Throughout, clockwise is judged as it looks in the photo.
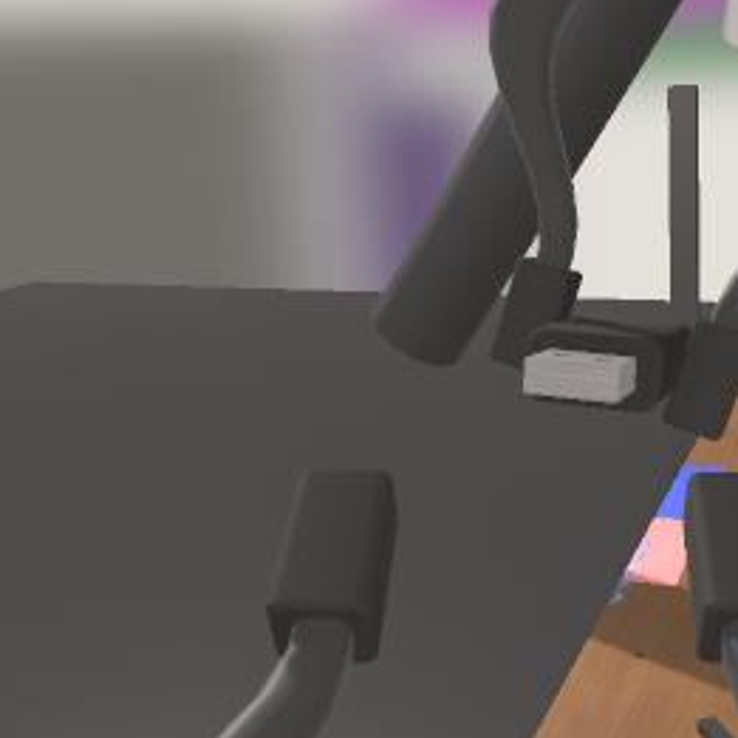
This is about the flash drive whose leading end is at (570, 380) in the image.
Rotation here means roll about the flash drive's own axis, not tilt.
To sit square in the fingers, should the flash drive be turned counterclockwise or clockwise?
clockwise
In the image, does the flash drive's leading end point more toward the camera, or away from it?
toward
